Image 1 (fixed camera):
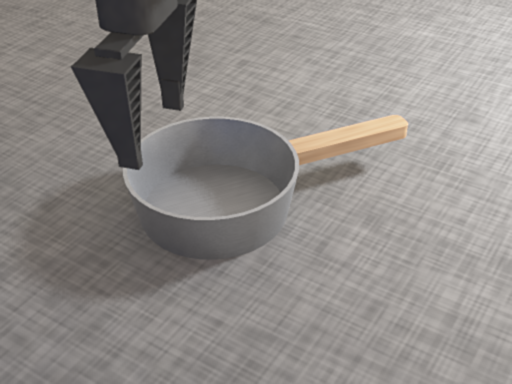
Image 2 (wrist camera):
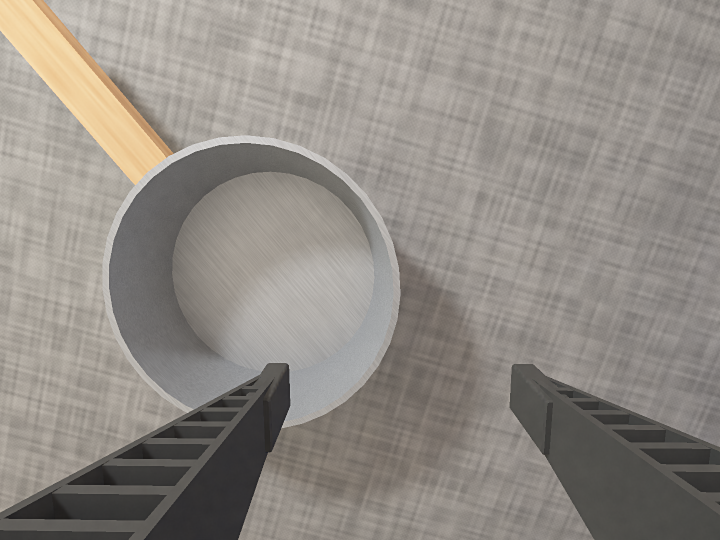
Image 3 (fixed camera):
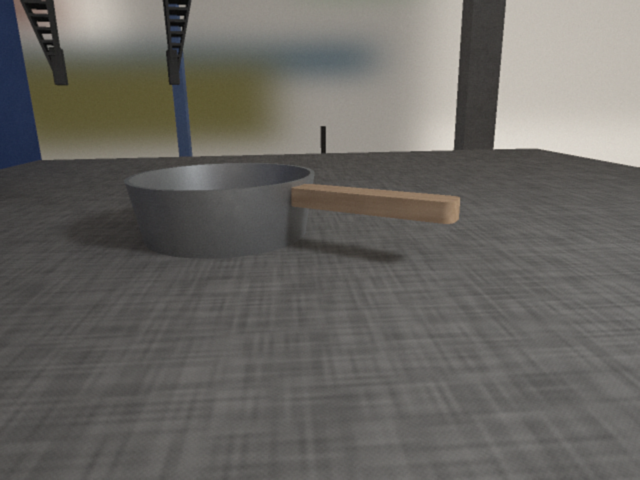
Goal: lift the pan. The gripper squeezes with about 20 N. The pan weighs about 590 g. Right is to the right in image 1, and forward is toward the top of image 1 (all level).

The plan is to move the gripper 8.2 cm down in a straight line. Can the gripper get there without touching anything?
Yes
